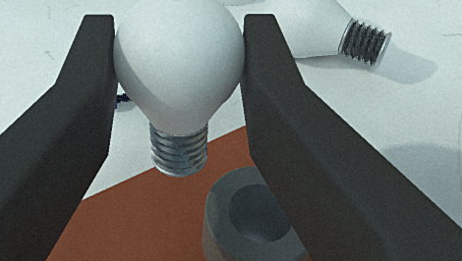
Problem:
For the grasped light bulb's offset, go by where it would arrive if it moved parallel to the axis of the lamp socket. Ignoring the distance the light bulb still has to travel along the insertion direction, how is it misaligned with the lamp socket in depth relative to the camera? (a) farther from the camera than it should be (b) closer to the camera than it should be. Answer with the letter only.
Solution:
a

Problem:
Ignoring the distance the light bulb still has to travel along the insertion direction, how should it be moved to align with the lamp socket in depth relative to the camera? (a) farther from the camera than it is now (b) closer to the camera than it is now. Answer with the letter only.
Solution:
b

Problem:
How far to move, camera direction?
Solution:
6.4 mm toward the camera.

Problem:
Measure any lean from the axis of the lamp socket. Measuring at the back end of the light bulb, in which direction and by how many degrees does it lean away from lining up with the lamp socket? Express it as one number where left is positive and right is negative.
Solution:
+2°

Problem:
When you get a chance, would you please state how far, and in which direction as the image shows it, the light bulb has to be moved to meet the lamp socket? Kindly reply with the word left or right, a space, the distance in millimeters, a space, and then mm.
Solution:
right 17.8 mm

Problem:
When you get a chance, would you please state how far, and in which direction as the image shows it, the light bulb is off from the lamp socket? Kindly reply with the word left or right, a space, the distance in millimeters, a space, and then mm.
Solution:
left 17.8 mm

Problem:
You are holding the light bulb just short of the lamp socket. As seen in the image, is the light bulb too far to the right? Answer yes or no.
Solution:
No

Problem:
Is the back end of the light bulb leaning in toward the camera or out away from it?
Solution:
away

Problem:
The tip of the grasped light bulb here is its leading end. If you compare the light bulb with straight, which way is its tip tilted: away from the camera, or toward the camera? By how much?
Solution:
Toward the camera, 10 degrees
